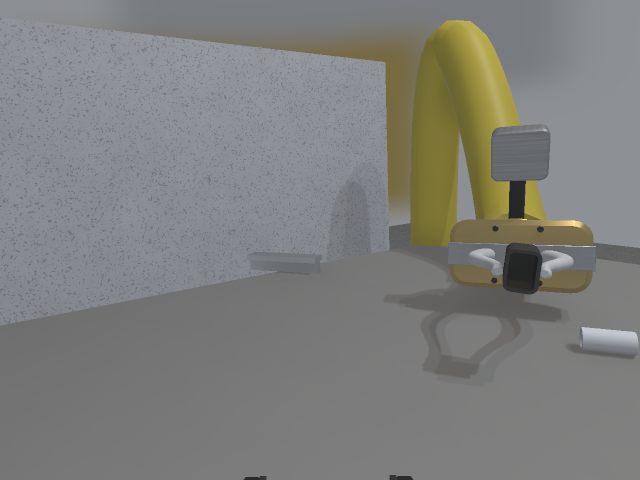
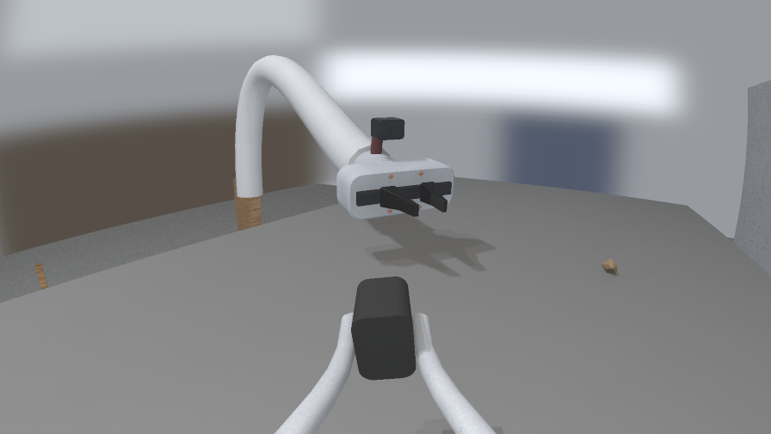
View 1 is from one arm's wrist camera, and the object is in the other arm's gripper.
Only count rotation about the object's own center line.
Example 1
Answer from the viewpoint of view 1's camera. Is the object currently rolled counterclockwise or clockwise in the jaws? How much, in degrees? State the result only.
Clockwise, 5.9°
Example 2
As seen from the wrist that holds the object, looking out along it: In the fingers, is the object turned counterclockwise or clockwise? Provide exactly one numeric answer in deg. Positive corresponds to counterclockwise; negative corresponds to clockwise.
5.9
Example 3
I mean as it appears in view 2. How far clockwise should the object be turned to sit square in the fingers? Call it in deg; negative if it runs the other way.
5.9
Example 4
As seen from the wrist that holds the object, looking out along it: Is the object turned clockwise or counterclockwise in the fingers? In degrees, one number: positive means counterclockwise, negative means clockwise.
5.9
